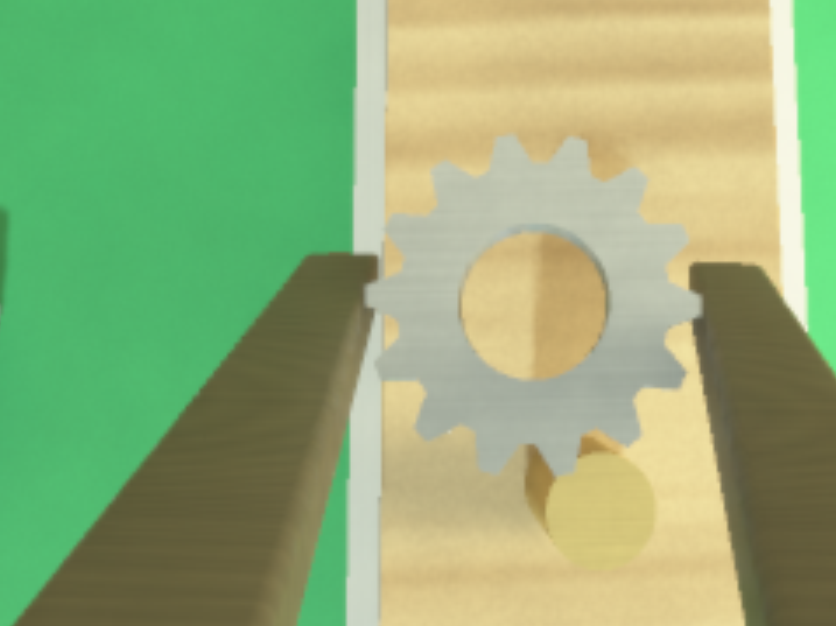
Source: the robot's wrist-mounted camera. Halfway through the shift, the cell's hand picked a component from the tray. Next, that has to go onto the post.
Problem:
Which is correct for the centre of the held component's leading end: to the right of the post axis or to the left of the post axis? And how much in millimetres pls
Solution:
left, 8.2 mm

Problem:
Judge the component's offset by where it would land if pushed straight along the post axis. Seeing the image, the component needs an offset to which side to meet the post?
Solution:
The right

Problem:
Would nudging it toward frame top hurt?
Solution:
Yes
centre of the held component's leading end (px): (534, 305)
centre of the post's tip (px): (601, 511)
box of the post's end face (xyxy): [546, 453, 655, 570]
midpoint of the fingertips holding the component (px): (534, 280)

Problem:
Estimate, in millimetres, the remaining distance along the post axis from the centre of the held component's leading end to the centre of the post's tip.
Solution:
Unclear from nearly end-on: roughly 7 to 25 mm. A look from the side would settle it.
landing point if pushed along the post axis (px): (518, 304)
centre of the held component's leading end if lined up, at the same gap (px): (626, 534)
